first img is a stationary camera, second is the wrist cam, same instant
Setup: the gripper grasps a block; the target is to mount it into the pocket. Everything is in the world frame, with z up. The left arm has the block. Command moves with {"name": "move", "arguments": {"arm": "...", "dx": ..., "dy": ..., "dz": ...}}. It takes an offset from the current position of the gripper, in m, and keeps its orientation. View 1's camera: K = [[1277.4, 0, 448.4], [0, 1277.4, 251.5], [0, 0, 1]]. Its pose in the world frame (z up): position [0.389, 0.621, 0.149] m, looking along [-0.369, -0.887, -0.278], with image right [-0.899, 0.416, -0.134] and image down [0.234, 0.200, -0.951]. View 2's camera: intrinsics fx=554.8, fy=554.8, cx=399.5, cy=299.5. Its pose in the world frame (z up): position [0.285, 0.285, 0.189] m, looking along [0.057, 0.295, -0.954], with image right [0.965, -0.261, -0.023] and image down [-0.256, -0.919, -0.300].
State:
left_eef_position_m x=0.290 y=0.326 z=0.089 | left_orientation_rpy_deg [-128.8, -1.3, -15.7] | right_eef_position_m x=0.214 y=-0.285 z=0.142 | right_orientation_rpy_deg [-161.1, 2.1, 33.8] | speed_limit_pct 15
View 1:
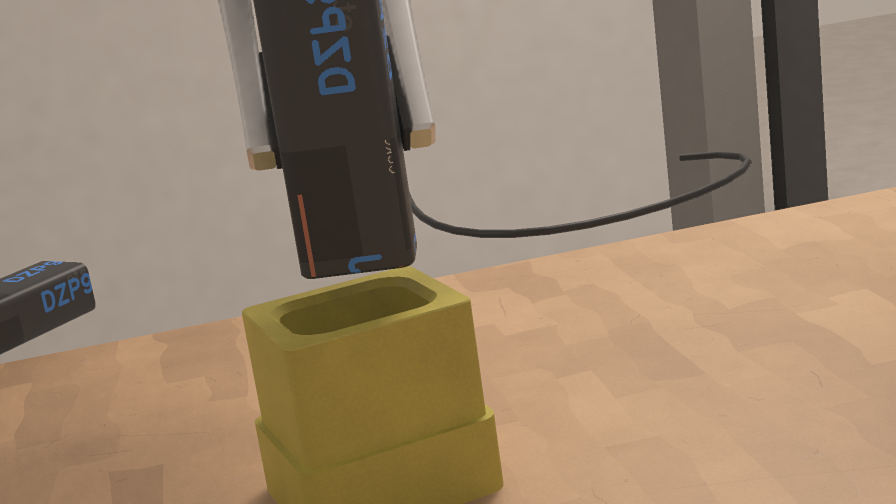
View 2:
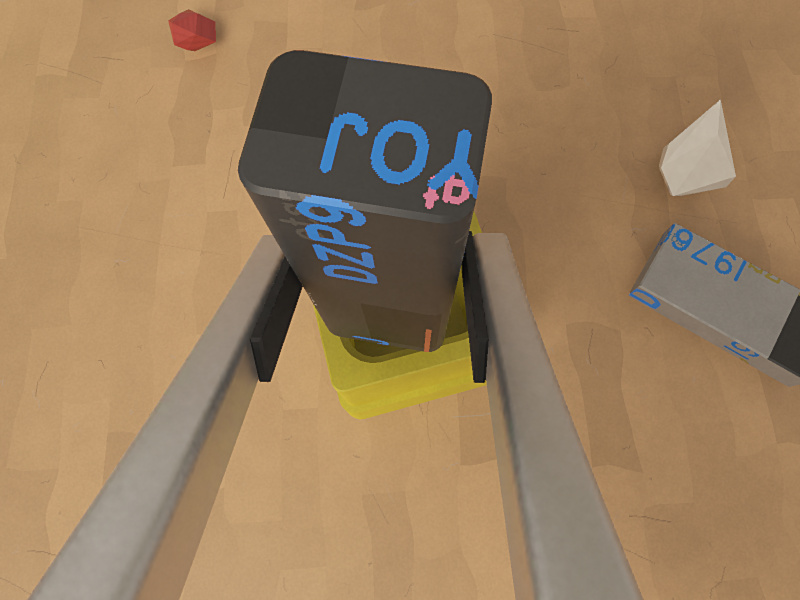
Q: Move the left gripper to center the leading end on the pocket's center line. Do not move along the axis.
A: {"name": "move", "arguments": {"arm": "left", "dx": 0.005, "dy": 0.004, "dz": 0.000}}

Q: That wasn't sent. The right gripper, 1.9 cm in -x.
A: {"name": "move", "arguments": {"arm": "right", "dx": -0.019, "dy": 0.000, "dz": 0.000}}
